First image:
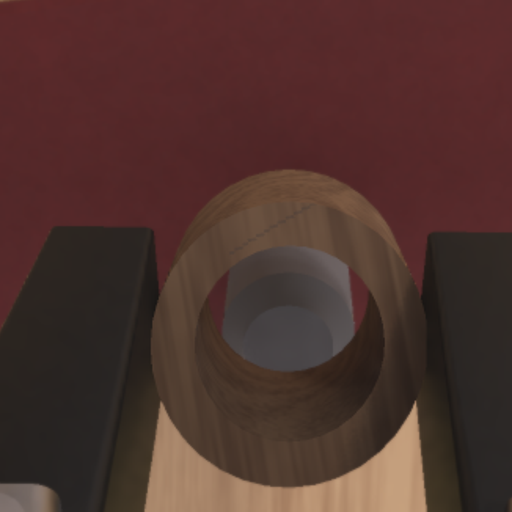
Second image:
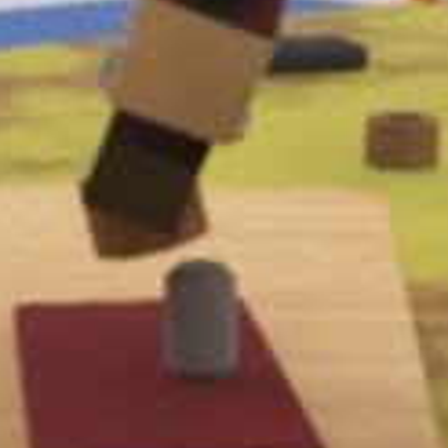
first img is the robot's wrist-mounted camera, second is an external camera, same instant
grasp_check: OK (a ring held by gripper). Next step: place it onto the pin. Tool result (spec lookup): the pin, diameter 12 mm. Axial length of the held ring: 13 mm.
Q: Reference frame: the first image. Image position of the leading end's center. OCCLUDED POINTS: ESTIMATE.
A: (288, 288)
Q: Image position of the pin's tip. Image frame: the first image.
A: (288, 347)
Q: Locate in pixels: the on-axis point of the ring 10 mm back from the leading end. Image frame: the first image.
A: (289, 329)
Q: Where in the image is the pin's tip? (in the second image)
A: (200, 264)
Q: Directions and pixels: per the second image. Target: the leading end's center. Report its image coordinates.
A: (153, 242)
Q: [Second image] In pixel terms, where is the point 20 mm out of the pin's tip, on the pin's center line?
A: (201, 146)
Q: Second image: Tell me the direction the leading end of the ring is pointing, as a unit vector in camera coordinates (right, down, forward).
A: [0.23, 0.95, 0.19]
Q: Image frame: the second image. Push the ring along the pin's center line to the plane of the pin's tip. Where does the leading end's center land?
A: (153, 264)
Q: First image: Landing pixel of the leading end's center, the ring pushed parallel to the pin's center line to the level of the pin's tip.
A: (288, 264)
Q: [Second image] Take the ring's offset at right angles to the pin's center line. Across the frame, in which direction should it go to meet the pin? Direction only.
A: right
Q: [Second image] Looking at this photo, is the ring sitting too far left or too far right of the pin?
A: It's sitting too far left.
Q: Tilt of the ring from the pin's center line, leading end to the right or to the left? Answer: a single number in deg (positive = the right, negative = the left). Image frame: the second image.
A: 14
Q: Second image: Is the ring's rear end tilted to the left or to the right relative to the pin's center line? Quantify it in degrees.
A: Left, 14 degrees
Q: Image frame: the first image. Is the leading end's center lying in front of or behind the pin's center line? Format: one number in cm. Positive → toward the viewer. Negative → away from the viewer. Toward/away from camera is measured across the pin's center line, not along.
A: 0.8
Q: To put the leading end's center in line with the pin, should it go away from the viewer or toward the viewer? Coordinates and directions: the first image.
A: Away
